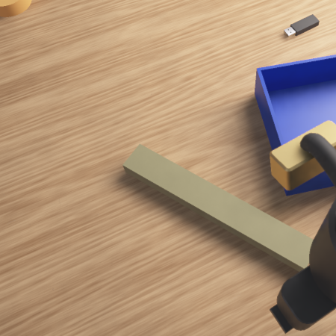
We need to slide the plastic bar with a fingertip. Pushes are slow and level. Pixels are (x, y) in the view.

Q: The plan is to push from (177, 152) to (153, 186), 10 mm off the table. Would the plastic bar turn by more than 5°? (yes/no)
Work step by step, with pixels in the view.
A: In the view, it goes mostly down.
The center of mass is at (217, 205).
The push's line passes left of the center of mass.
Pushing down, left of the center of mass, turns it counterclockwise.
Answer: yes
